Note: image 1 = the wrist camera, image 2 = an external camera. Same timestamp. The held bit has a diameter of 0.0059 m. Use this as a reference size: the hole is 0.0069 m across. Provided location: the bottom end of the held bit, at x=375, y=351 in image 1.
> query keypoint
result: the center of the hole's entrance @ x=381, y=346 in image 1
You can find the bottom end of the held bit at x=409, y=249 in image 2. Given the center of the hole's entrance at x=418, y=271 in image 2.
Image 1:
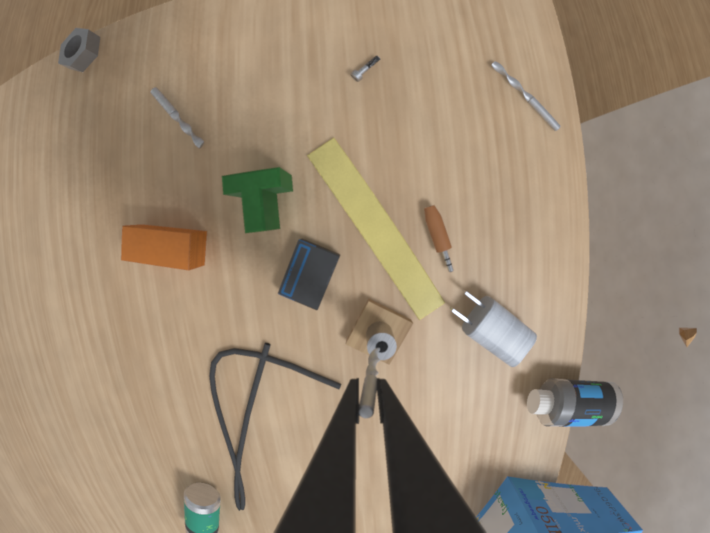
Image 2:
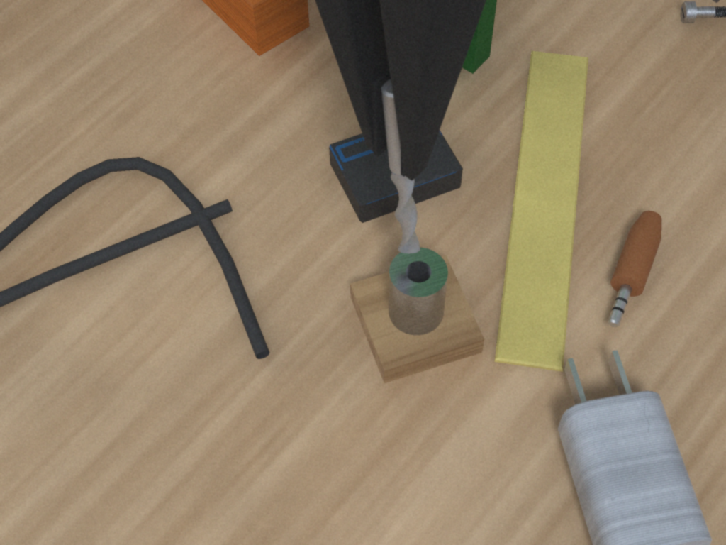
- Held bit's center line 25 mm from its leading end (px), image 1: x=372, y=371
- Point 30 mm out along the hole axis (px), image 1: x=386, y=369
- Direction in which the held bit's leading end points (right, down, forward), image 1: [0.11, -0.14, 0.98]
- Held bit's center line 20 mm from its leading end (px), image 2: x=404, y=202
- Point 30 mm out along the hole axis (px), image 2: x=422, y=208
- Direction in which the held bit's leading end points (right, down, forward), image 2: [0.09, 0.58, 0.81]
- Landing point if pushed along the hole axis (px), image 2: x=408, y=263
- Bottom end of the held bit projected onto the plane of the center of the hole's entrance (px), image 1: x=374, y=346

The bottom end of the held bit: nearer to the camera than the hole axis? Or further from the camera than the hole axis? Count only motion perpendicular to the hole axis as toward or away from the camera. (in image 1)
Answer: Nearer

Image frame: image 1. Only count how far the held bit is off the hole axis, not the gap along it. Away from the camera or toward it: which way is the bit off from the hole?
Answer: toward

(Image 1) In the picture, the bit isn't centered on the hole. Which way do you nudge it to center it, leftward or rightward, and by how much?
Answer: Rightward, 4 mm

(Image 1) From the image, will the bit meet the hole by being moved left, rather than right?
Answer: No

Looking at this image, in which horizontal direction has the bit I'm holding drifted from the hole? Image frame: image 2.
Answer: To the left.

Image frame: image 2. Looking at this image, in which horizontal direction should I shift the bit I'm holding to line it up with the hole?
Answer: To the right.

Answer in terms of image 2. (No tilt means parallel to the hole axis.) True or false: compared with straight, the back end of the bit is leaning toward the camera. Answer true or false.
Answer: false

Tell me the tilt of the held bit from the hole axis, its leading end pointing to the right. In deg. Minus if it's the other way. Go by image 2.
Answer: 5

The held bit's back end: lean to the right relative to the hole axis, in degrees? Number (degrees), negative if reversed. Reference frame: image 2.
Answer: -5
